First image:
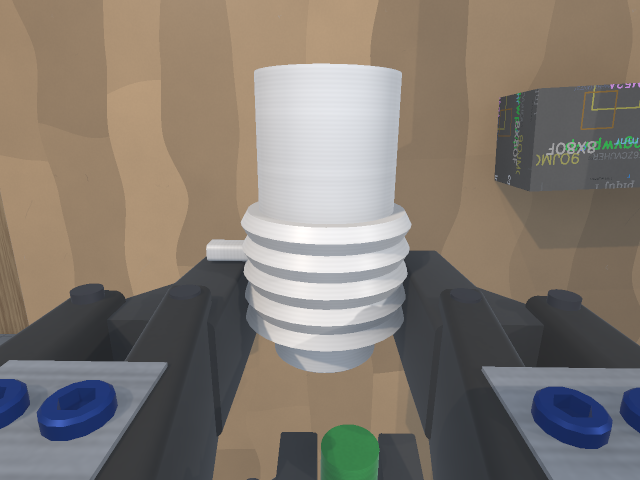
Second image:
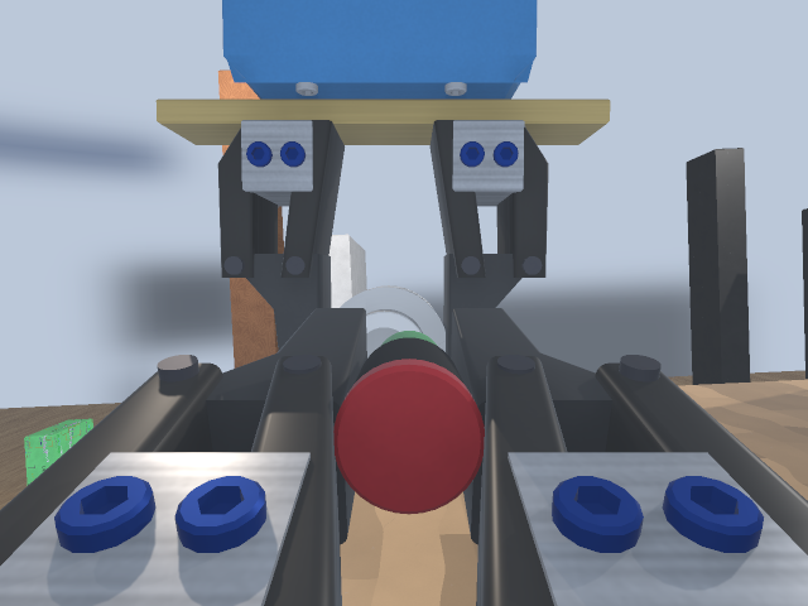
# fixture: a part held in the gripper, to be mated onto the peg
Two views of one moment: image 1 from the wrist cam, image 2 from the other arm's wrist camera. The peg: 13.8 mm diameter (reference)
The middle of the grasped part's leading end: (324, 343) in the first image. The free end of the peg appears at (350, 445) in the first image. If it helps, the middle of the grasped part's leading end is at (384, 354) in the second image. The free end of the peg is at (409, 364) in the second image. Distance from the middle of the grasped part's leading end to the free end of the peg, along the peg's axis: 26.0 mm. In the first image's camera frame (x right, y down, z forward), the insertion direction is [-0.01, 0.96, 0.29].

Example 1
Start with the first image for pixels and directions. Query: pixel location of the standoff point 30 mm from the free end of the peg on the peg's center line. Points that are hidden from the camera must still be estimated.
(354, 333)
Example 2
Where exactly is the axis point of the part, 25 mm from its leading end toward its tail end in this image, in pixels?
(325, 236)
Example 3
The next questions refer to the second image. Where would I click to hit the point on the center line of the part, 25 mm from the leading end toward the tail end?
(388, 341)
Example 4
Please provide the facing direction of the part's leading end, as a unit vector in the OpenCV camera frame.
[0.00, 0.05, -1.00]
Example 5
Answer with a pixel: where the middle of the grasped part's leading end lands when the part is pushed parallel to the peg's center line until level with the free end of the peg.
(378, 376)
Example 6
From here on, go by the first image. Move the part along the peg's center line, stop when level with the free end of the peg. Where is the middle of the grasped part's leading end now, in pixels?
(323, 437)
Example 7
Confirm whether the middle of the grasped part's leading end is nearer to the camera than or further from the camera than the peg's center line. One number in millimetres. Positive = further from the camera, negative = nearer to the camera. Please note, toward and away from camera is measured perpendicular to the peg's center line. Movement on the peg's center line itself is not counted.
2.1
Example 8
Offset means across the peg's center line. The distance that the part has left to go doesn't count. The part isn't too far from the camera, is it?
Yes, it is.
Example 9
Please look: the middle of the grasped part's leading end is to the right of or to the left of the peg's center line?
left
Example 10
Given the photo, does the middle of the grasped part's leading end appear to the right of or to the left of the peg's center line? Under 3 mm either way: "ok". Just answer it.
left
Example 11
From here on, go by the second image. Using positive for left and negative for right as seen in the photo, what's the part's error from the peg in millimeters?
+6.3 mm
